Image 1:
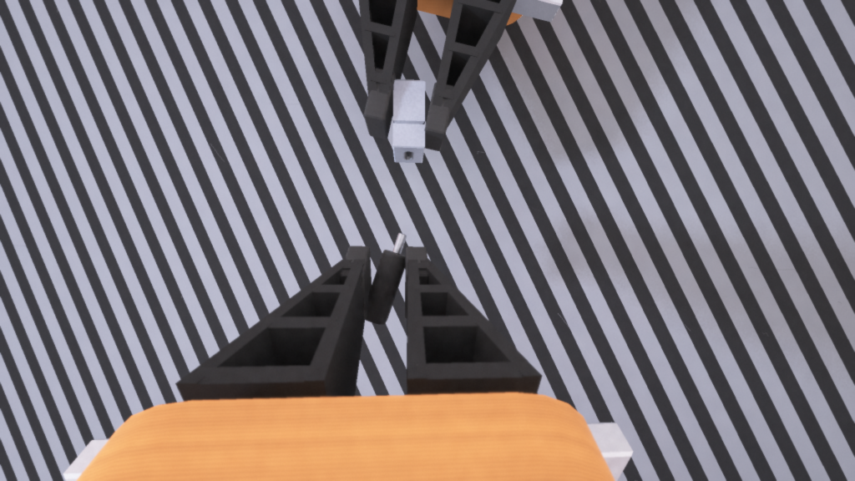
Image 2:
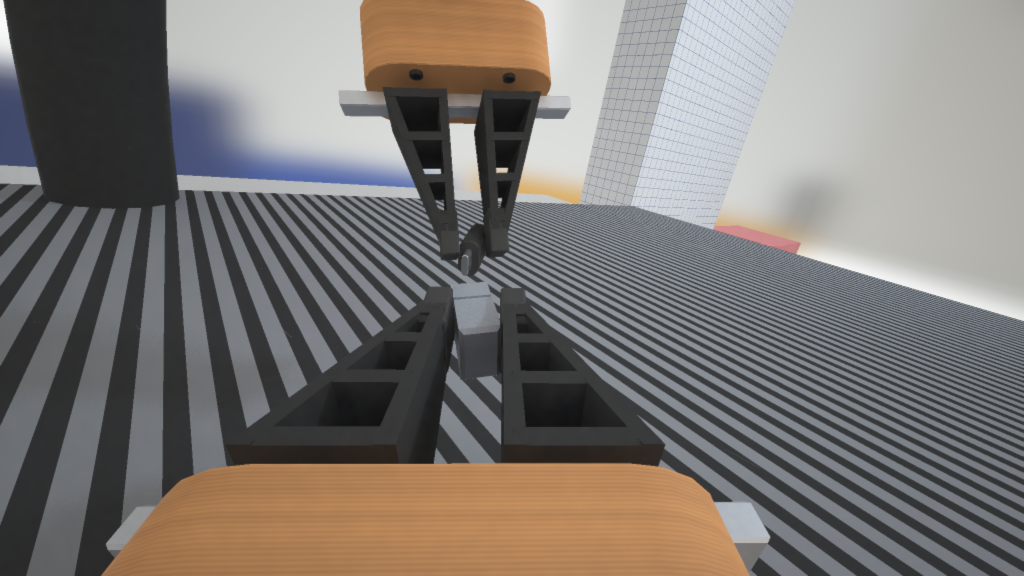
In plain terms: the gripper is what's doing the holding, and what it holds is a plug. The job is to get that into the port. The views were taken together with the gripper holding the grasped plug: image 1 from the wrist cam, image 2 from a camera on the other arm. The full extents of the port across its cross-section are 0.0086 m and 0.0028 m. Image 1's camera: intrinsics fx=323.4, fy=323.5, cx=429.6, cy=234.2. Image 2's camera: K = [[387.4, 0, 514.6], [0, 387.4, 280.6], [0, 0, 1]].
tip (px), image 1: (403, 234)
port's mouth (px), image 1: (408, 155)
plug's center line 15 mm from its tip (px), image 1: (389, 275)
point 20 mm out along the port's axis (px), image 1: (408, 211)
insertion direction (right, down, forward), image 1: [0.00, -1.00, 0.10]
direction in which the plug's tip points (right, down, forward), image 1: [0.31, -0.95, 0.05]
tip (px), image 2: (464, 265)
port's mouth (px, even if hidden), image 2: (469, 305)
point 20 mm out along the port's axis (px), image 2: (462, 275)
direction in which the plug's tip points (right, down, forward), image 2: [-0.09, 0.42, -0.90]
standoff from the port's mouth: 28 mm
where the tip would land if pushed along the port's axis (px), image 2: (474, 305)
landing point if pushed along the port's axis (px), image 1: (403, 155)
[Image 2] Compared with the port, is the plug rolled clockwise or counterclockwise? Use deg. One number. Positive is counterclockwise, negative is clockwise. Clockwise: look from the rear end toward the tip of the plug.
3
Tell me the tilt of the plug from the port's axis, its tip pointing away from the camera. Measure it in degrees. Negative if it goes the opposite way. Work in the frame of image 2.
-7
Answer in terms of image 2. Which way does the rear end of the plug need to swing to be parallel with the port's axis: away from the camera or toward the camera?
toward
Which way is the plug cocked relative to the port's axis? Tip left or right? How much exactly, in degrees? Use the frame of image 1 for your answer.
18° right
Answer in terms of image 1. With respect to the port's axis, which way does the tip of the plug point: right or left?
right
